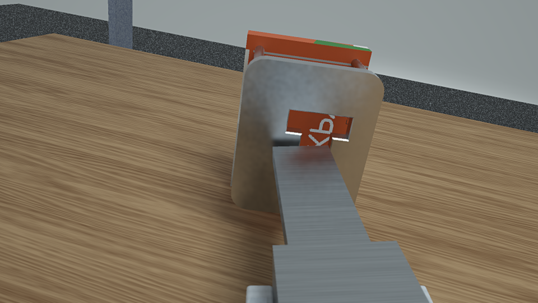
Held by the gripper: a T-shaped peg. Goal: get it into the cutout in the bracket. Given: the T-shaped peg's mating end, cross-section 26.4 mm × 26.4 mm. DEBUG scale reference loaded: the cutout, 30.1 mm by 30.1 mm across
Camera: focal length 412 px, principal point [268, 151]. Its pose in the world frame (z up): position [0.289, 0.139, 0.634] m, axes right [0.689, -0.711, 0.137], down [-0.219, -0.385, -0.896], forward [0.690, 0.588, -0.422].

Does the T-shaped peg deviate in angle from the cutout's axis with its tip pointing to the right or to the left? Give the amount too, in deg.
3 deg left

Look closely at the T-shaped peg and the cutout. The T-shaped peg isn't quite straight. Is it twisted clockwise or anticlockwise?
anticlockwise

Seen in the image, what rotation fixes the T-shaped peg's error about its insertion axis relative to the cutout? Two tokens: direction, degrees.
clockwise 8

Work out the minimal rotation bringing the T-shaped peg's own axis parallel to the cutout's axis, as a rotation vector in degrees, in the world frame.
[0, 0, -3]

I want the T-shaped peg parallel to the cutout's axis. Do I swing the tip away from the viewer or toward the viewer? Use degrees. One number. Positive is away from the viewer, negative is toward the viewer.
1

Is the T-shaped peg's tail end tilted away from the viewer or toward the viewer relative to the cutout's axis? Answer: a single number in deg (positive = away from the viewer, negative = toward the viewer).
1

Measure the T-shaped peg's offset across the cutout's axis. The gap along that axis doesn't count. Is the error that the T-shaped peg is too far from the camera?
Yes

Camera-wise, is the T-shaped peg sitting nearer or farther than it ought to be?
farther

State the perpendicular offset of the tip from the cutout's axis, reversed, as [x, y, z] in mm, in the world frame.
[4.1, -4.2, 13.7]

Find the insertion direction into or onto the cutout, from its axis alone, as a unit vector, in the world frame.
[0.72, 0.70, 0.00]

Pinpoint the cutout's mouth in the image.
[315, 143]

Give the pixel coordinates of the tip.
[299, 170]

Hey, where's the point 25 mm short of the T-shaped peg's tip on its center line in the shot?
[306, 198]

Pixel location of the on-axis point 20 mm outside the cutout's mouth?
[320, 161]

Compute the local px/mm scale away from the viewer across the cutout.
1.9

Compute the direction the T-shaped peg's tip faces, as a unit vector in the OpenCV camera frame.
[-0.06, -0.43, 0.90]

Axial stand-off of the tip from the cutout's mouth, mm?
4.0 mm

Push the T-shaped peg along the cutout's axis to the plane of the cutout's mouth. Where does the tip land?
[299, 166]
